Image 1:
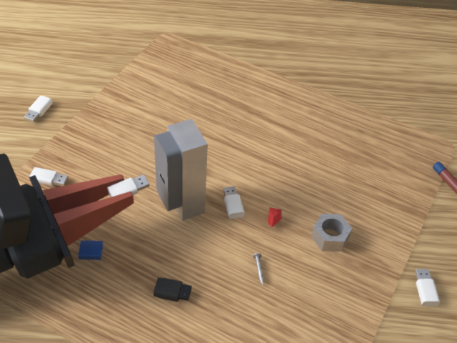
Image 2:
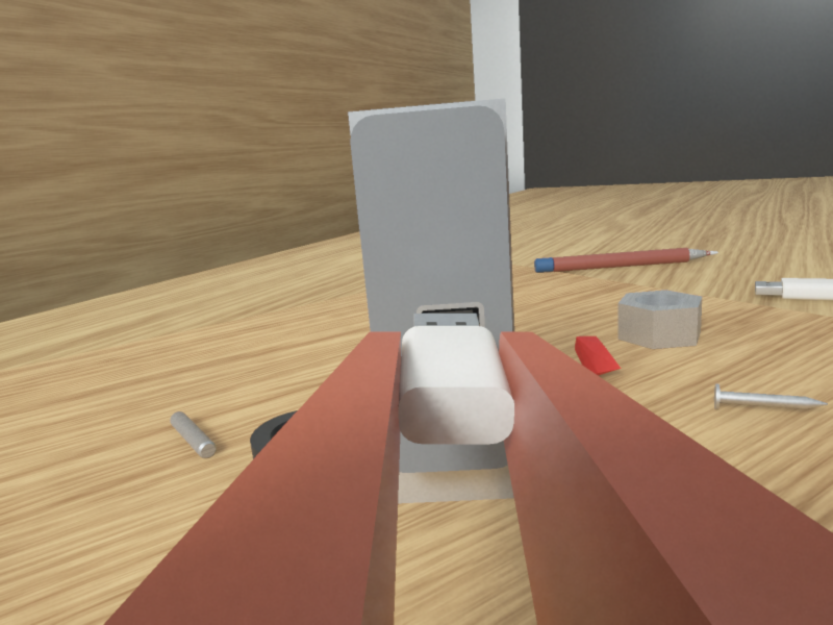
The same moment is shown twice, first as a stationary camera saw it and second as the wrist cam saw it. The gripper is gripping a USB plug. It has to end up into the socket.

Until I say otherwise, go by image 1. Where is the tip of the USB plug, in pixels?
[146, 180]

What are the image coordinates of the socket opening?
[162, 178]

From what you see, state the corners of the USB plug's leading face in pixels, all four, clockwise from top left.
[143, 174], [149, 183], [149, 186], [144, 176]

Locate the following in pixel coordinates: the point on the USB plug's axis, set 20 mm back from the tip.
[126, 188]

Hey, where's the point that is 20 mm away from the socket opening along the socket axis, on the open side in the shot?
[142, 185]

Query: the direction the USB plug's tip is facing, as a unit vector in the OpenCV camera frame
[0.88, -0.38, 0.29]

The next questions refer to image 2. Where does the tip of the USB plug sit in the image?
[444, 323]

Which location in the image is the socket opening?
[450, 319]

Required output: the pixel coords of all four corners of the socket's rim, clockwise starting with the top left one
[421, 310], [478, 306], [480, 328], [422, 332]

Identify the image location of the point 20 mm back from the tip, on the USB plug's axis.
[450, 368]

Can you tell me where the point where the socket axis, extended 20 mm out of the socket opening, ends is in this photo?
[451, 349]

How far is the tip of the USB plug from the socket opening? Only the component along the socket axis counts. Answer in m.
0.015 m

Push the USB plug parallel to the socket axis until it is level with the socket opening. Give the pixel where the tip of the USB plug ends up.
[444, 304]

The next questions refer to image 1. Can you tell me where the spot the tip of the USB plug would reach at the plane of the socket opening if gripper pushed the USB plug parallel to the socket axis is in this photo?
[161, 175]

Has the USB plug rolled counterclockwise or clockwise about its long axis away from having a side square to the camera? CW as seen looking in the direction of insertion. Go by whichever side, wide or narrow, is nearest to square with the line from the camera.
counterclockwise

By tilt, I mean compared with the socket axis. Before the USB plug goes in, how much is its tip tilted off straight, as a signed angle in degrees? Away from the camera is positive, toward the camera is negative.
-2°

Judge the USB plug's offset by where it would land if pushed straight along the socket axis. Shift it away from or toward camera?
Away

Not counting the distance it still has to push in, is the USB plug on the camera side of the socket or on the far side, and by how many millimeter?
On the camera side, 2 mm.

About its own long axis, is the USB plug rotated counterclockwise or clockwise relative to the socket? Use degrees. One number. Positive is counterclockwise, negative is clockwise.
-5

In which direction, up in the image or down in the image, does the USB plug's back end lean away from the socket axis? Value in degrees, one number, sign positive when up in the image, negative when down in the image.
-5
